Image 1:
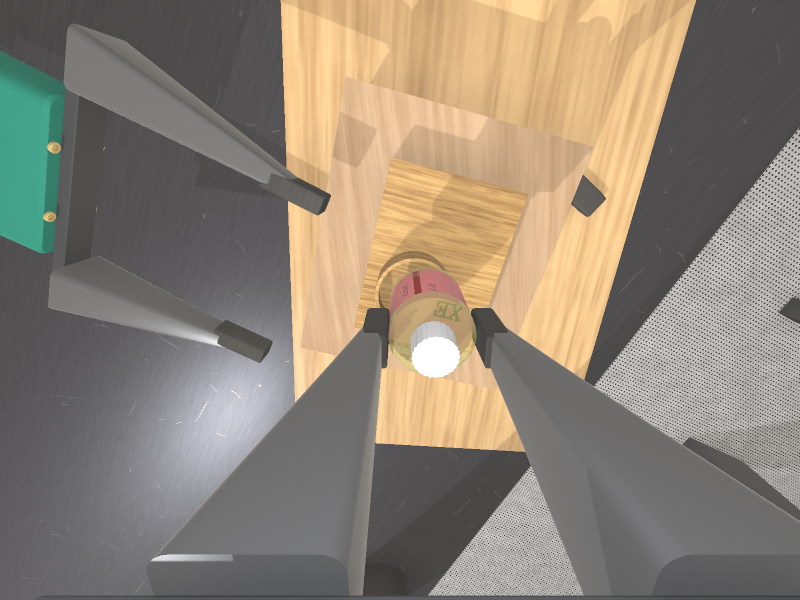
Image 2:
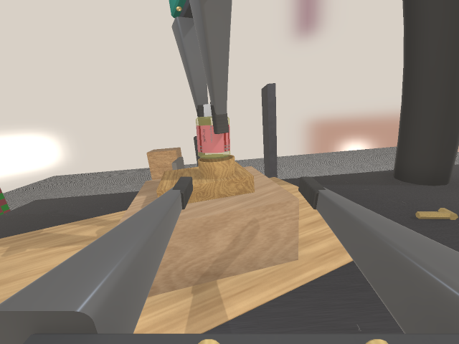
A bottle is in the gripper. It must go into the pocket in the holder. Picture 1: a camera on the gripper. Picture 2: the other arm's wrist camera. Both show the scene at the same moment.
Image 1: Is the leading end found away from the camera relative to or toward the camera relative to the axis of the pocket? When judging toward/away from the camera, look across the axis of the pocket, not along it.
Away
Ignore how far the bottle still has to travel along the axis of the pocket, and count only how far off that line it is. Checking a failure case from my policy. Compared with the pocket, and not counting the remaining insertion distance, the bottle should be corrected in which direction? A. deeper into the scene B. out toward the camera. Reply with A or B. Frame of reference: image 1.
B
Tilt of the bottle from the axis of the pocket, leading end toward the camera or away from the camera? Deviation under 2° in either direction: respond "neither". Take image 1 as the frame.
Toward
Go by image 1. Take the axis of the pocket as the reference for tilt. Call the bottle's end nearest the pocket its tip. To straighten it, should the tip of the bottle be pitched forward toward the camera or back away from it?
The tip should be pitched back away from the camera.
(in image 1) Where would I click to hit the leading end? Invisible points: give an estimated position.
[425, 298]
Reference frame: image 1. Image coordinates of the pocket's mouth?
[414, 296]
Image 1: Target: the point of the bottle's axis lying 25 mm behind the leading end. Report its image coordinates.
[429, 321]
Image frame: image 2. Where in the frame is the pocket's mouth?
[216, 158]
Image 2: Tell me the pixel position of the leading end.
[214, 156]
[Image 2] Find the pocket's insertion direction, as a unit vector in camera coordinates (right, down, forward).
[0.09, 0.96, 0.28]
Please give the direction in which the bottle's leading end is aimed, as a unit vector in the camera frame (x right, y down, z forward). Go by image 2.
[0.03, 0.97, 0.25]
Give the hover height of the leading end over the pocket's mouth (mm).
1.1
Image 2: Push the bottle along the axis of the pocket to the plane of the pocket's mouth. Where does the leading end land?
[214, 157]
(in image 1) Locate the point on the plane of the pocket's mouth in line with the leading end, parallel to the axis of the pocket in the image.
[425, 297]
